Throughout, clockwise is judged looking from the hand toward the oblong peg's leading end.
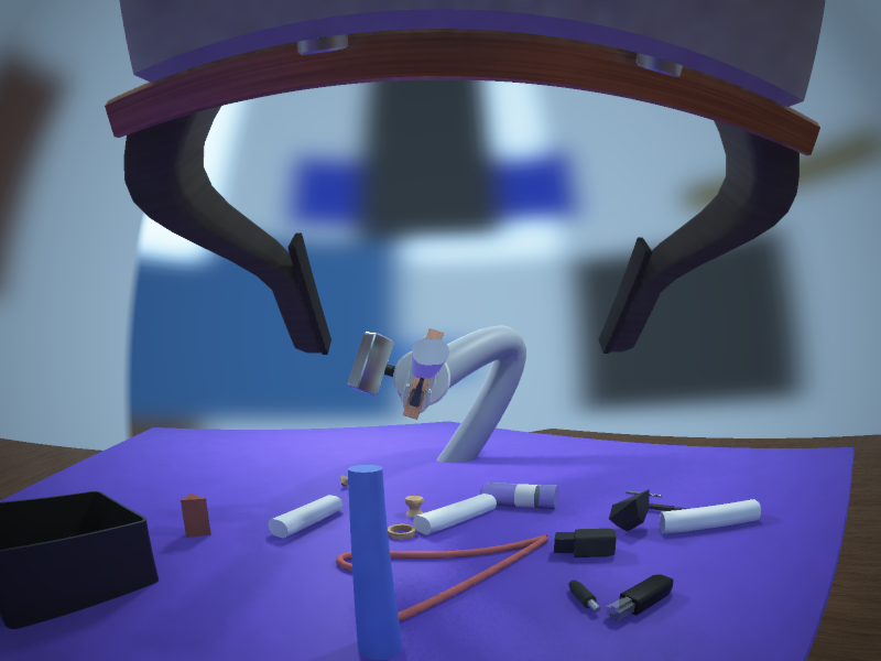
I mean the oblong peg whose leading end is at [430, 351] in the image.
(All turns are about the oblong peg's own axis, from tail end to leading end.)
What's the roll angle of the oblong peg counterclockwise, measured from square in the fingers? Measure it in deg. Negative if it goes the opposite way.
-18
